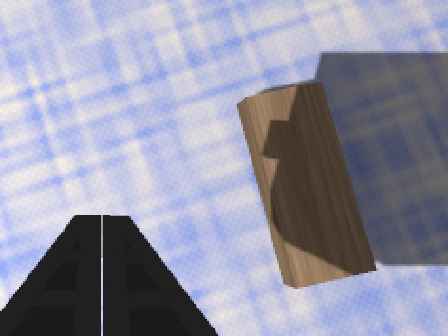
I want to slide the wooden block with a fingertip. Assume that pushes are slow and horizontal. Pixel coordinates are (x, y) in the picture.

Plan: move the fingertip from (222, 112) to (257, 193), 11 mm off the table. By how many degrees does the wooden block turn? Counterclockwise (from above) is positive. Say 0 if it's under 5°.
0
